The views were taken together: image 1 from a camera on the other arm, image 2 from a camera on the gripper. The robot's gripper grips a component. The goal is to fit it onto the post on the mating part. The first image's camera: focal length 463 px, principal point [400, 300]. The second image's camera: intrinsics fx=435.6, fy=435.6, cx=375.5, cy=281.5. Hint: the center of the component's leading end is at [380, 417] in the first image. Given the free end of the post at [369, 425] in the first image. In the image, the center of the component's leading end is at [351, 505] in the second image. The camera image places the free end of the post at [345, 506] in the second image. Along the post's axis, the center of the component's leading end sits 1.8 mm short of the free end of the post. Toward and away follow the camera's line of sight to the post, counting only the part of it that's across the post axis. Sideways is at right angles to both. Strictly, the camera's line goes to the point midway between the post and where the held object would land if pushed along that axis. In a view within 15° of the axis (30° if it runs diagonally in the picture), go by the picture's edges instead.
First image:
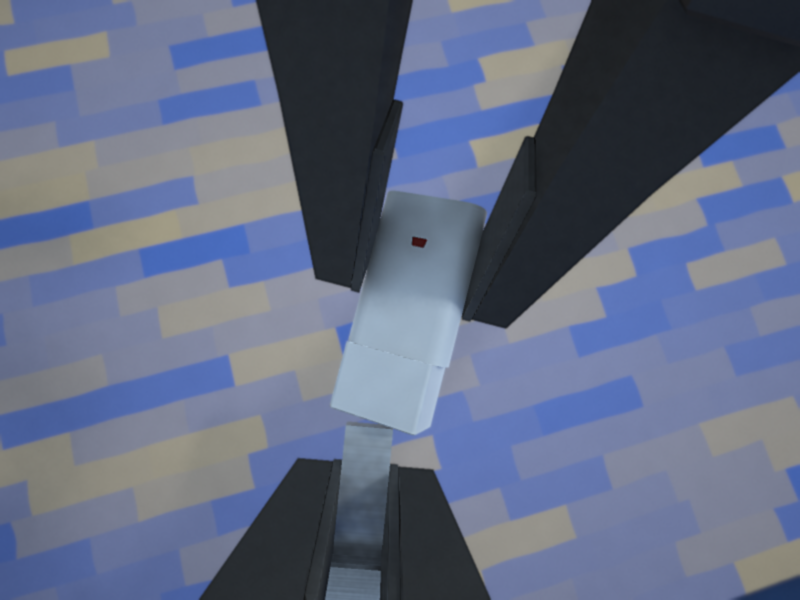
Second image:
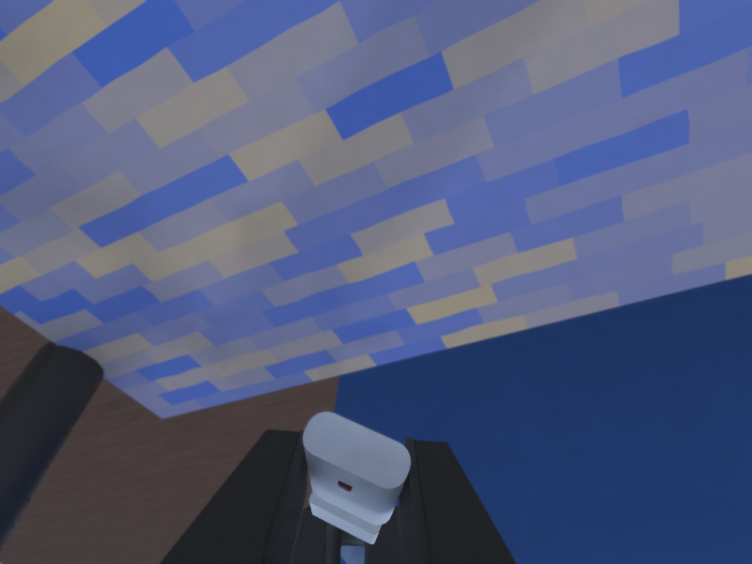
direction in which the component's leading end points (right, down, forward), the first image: [-0.25, 0.97, -0.06]
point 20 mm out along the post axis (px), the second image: [333, 485]
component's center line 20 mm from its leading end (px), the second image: [353, 485]
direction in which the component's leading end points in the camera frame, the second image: [-0.06, 0.64, 0.77]
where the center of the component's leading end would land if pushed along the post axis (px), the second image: [352, 507]
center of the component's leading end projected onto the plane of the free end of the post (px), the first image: [380, 426]

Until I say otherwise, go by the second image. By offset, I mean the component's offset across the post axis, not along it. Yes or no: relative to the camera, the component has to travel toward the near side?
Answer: No

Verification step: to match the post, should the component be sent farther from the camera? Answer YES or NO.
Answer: YES

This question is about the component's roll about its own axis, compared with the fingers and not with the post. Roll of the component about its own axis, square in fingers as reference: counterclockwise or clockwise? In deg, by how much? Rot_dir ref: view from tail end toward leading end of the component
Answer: 20.4 deg clockwise

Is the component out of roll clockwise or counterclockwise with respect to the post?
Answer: clockwise

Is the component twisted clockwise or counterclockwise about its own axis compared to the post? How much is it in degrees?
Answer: 20.4 deg clockwise

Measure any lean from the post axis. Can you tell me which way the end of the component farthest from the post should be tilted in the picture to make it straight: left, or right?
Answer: Left

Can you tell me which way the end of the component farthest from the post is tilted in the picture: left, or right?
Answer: Right

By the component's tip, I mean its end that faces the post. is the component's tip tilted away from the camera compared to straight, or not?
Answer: yes

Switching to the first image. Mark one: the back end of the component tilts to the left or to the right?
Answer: right
